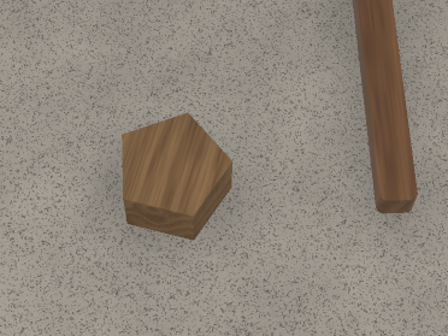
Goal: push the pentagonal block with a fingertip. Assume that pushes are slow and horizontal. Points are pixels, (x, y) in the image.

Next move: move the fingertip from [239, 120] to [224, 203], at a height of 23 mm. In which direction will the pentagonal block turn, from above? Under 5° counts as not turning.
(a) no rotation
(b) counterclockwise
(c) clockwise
c
